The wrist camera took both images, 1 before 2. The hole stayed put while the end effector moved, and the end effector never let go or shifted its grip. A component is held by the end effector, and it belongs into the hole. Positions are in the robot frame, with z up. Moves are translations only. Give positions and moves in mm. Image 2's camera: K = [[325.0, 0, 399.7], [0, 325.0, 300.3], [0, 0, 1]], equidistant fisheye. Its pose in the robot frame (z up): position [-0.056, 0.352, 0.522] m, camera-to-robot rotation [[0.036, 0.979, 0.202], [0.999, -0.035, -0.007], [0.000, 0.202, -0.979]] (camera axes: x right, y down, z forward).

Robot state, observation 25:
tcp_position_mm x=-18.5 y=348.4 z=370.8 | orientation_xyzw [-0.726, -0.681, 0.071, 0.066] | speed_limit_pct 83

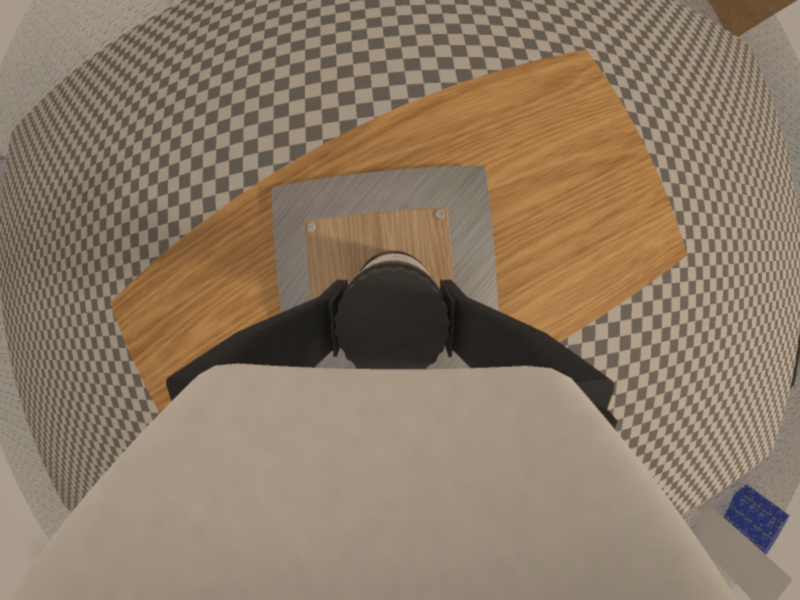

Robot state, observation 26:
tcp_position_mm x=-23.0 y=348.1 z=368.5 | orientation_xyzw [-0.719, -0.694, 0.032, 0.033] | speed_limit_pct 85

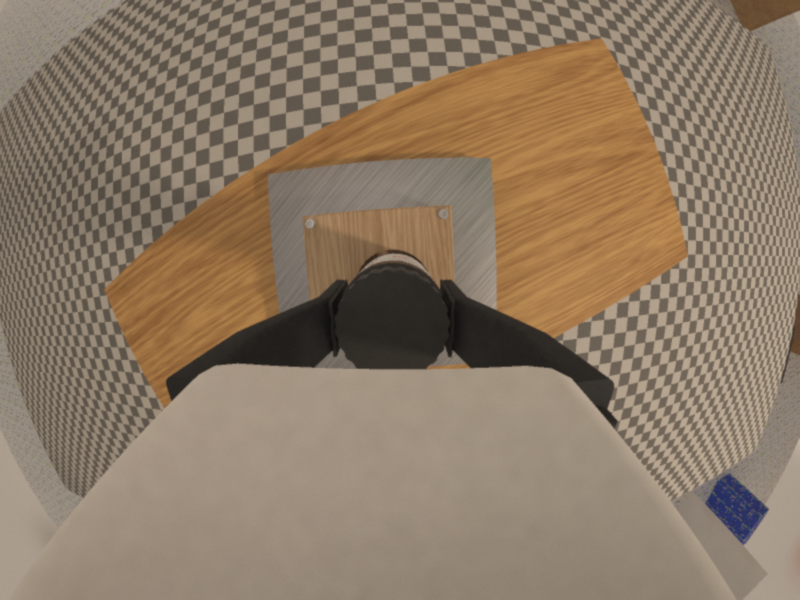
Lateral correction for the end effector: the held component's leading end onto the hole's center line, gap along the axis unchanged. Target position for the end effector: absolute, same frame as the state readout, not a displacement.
x=-23.0 y=346.9 z=368.5

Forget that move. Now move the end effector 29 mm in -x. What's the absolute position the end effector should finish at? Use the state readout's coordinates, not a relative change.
x=-52.0 y=348.1 z=368.5

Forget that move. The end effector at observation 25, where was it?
x=-18.5 y=348.4 z=370.8

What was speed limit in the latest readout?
85%
